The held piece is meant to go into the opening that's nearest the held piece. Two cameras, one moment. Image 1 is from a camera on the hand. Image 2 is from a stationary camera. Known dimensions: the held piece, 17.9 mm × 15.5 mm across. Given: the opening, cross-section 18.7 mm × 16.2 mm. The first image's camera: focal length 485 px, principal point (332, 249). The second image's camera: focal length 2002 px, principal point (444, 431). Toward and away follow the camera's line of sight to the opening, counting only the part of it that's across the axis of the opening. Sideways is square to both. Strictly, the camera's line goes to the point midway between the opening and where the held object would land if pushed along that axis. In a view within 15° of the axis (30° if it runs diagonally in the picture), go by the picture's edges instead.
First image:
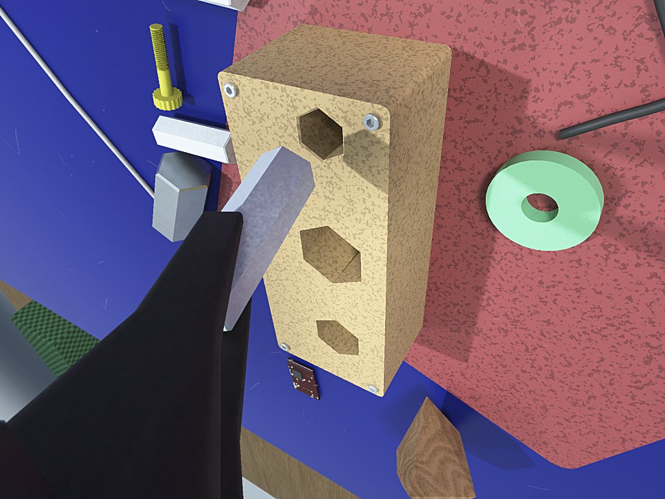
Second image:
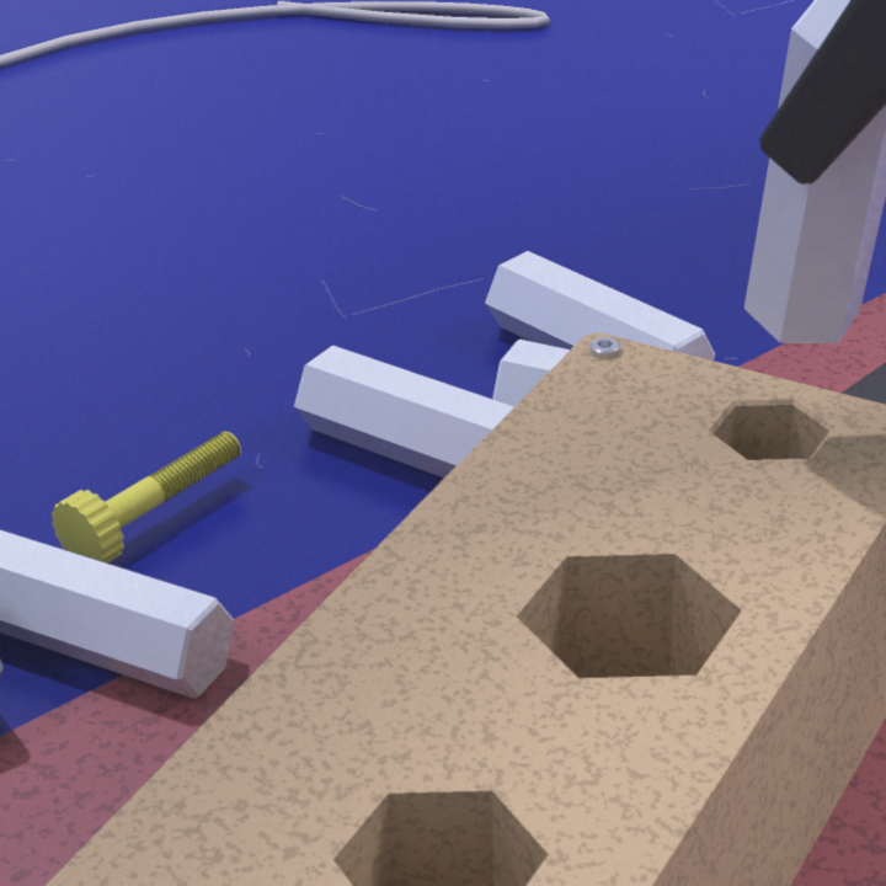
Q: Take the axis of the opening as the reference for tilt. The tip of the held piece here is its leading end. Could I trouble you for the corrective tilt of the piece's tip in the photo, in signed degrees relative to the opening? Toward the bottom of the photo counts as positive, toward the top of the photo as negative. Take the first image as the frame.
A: +11°

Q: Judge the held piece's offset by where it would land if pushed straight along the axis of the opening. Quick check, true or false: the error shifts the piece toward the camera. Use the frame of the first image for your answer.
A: True

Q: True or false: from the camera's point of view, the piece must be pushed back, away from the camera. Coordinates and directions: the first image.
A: True
